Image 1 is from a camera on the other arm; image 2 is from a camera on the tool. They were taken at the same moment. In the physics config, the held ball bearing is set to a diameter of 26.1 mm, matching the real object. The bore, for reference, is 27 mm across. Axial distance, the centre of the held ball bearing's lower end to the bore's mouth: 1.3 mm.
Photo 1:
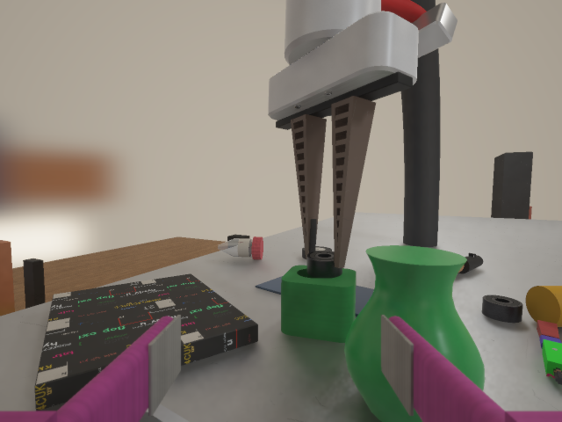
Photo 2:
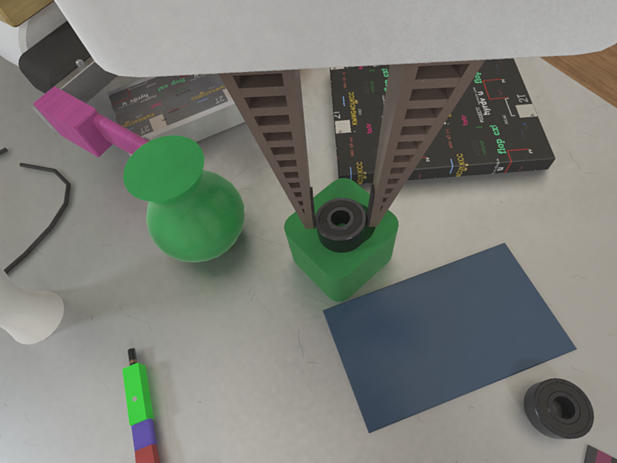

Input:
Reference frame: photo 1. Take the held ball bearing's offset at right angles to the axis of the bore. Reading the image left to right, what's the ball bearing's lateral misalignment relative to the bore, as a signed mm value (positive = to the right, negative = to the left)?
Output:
+7 mm

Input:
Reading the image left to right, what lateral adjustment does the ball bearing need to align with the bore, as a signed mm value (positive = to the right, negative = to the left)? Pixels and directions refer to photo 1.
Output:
-7 mm

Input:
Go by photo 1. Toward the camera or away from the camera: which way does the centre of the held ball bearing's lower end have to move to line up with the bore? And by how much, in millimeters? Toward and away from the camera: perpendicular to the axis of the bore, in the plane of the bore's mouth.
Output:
0 mm

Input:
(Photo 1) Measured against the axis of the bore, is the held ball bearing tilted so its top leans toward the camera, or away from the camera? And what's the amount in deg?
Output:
Toward, 5°
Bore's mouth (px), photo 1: (314, 273)
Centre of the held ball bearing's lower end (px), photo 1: (324, 271)
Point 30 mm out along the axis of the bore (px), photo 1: (315, 233)
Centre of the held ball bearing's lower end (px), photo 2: (342, 231)
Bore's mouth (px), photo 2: (350, 223)
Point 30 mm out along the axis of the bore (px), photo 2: (350, 191)
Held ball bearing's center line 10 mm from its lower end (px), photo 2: (340, 220)
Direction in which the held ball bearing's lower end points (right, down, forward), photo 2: [0.14, 0.53, 0.84]
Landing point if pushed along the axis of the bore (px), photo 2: (342, 232)
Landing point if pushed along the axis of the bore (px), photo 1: (324, 273)
